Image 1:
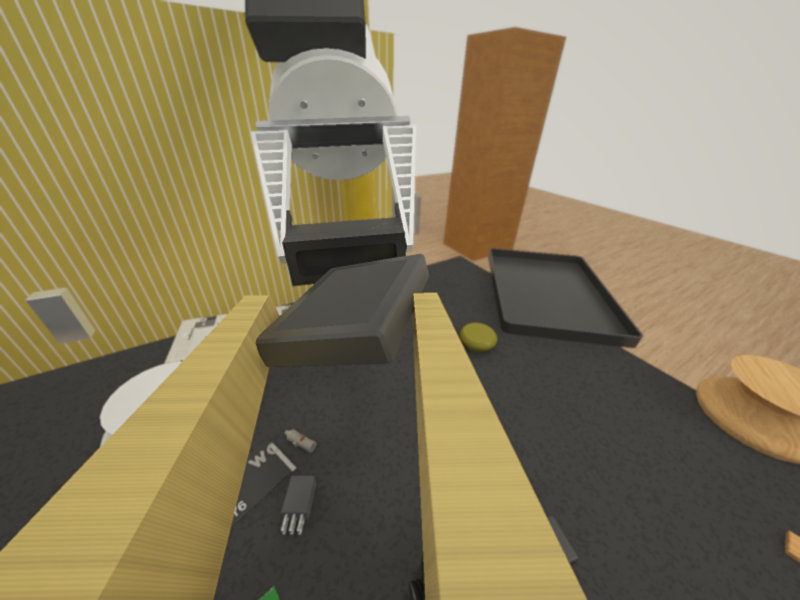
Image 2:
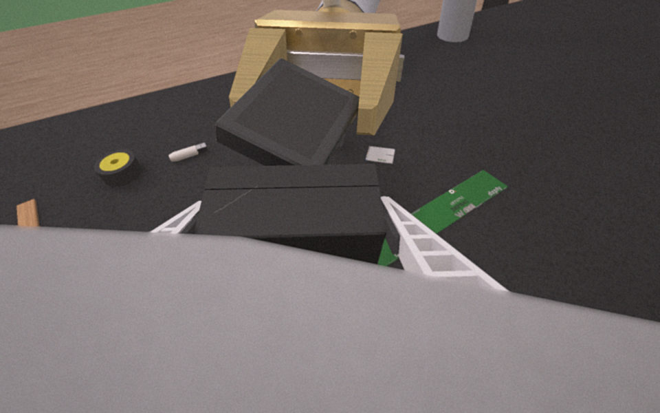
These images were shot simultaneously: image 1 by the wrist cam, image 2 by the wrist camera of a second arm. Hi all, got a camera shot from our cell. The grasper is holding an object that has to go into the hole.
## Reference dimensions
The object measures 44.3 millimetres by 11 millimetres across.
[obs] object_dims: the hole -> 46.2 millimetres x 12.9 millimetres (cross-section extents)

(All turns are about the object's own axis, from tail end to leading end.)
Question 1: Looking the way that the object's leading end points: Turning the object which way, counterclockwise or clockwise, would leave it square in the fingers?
Clockwise

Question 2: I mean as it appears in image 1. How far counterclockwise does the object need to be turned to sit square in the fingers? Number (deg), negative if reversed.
-16

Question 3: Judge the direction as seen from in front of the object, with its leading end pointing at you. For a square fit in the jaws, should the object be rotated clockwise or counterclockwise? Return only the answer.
Counterclockwise
